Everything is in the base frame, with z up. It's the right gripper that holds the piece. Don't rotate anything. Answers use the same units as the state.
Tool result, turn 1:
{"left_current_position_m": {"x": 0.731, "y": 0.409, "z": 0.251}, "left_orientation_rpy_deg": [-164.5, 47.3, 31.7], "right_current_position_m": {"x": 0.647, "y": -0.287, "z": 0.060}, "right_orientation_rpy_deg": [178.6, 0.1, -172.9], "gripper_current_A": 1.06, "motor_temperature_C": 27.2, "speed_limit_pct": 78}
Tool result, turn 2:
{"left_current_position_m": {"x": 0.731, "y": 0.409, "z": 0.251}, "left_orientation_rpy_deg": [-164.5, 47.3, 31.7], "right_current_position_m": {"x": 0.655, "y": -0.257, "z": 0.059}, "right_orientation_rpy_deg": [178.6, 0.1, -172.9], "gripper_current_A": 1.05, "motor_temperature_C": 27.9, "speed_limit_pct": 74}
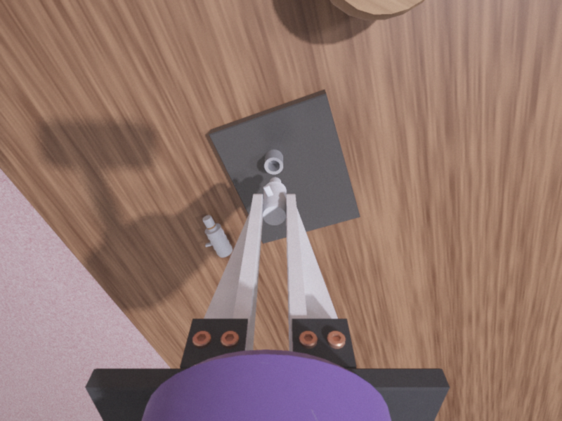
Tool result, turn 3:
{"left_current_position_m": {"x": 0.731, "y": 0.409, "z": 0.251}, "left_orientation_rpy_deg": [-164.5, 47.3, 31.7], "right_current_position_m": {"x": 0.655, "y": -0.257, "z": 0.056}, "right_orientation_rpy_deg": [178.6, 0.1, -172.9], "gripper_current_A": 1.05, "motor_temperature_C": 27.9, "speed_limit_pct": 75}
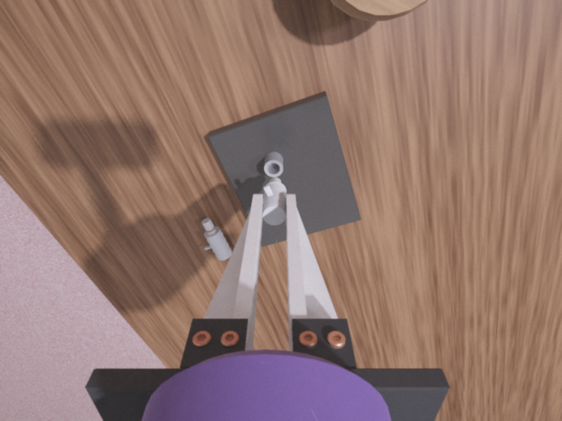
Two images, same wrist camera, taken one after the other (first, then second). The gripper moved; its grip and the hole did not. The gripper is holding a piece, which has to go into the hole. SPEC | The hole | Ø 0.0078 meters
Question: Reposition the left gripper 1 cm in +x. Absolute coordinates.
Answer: {"x": 0.741, "y": 0.409, "z": 0.251}
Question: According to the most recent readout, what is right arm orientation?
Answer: [178.6, 0.1, -172.9]
